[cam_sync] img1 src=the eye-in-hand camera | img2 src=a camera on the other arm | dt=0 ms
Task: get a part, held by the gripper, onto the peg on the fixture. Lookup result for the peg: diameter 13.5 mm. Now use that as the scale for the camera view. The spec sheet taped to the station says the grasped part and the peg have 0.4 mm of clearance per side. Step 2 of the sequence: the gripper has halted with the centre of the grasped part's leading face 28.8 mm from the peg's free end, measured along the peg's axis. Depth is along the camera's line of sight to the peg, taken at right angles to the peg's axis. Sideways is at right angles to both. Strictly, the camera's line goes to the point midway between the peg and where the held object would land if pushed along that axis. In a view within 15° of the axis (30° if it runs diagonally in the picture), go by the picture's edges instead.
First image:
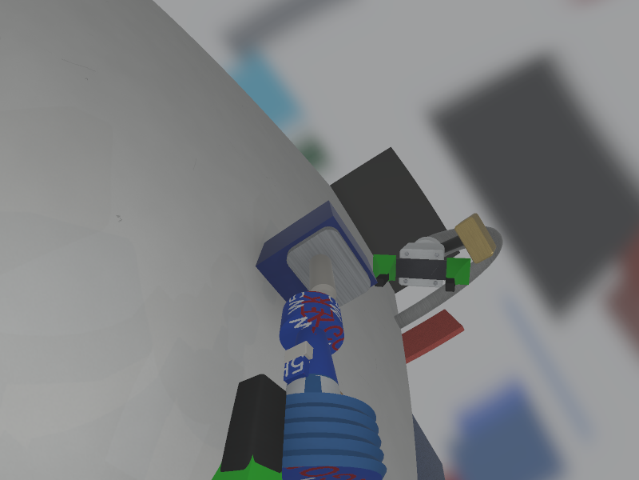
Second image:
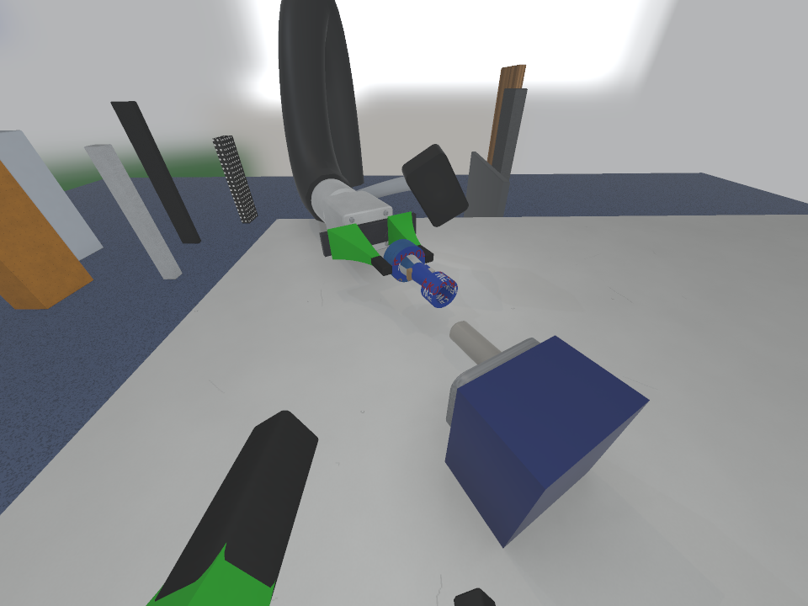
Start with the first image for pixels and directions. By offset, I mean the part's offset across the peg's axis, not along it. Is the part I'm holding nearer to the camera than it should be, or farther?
It's nearer than it should be.

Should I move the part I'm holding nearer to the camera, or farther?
I should move it farther.

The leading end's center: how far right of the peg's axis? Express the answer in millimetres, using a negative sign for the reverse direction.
-5

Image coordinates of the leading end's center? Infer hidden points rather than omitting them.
[311, 315]

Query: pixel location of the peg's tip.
[323, 297]

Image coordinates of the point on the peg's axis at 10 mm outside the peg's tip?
[324, 310]

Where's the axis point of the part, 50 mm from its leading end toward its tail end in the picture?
[313, 438]

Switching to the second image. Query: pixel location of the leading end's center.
[445, 294]

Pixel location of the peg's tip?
[456, 328]

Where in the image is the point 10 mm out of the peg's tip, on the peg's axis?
[446, 318]

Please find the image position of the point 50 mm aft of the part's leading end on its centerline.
[406, 262]

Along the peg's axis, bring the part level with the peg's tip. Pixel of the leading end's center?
[474, 318]

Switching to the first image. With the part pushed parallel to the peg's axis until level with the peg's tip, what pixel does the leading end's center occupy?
[310, 276]

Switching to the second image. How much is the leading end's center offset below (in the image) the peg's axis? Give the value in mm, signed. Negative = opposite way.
-11

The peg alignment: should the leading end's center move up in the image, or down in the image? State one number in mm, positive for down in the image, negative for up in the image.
11
